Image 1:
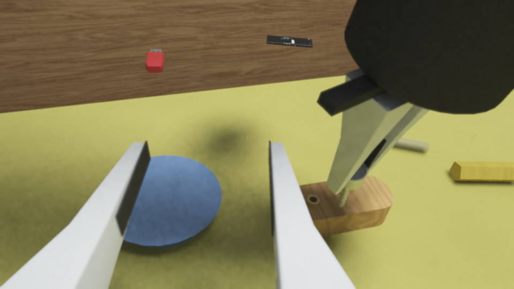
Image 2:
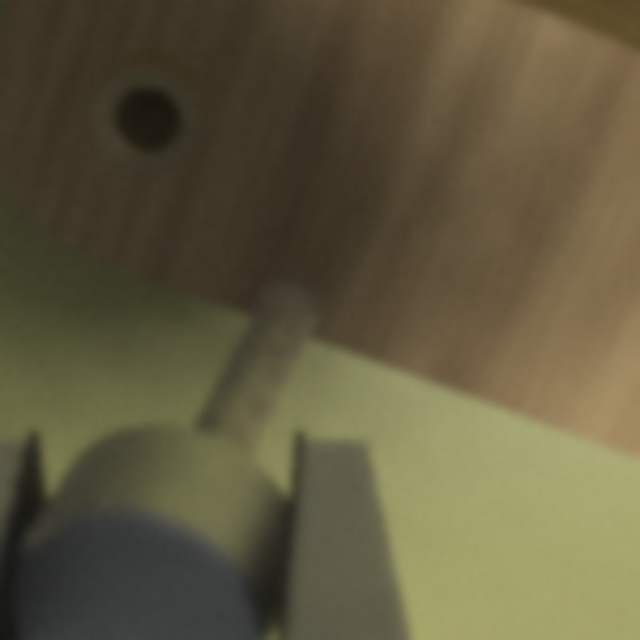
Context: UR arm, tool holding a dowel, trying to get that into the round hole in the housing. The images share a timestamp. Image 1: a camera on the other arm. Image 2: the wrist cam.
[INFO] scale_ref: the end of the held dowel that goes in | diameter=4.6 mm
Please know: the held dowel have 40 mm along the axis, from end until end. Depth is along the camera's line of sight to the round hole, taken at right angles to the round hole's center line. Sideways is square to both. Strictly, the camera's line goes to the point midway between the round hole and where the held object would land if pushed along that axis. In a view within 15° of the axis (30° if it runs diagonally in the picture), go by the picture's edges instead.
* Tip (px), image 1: [340, 203]
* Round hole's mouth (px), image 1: [313, 199]
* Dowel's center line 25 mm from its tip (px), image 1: [348, 182]
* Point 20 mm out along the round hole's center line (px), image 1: [318, 177]
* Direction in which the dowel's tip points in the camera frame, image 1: [0.00, 0.61, 0.80]
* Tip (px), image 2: [289, 309]
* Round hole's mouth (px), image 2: [146, 121]
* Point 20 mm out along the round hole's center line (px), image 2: [109, 209]
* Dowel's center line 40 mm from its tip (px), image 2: [135, 619]
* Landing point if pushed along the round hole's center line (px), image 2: [290, 297]
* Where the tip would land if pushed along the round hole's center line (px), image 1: [339, 206]

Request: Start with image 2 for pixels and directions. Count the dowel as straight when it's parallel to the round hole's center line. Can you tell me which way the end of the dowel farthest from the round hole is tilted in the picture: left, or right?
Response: Left

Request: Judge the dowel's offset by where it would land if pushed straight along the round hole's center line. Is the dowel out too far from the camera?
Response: Yes

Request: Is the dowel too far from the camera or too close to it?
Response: Too far from the camera, by 10.4 mm.

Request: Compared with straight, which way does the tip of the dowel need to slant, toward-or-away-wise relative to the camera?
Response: Away from the camera

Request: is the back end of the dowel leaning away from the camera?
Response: yes

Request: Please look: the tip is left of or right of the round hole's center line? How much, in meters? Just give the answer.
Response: Right, 0.0139 m

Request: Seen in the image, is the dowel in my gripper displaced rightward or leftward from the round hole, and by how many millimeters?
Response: Rightward, 13.9 mm

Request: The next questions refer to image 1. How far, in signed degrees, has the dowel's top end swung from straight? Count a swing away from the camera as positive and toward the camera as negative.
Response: -11.9°

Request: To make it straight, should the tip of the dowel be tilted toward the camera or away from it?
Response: The tip should be tilted 11.9° toward the camera.
